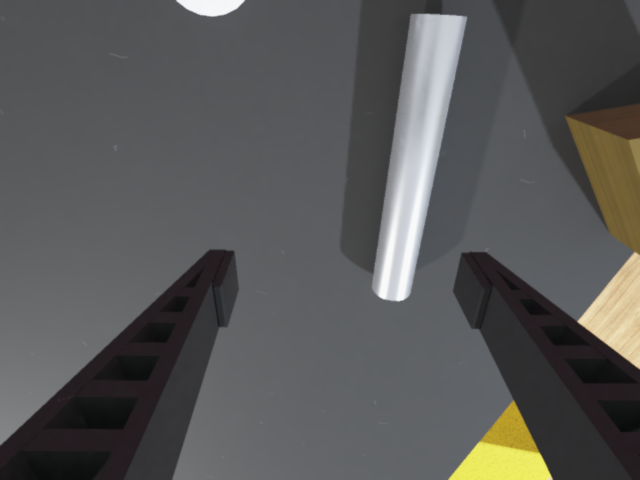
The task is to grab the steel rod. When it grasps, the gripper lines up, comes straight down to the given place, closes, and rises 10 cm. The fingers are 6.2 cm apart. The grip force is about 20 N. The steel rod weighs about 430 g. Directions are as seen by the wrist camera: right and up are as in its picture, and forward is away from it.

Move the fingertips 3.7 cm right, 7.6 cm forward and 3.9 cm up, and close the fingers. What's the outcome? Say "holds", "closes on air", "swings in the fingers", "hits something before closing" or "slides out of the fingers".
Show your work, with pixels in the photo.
Open fingertips: [347, 176] and [477, 177]
Their height above the table: 1.9 cm
Way in: clear.
The fingers overlap it by 0.3 cm from their tips.
They meet a corner or a slope.
That's too steep for friction to hold.
Answer: slides out of the fingers
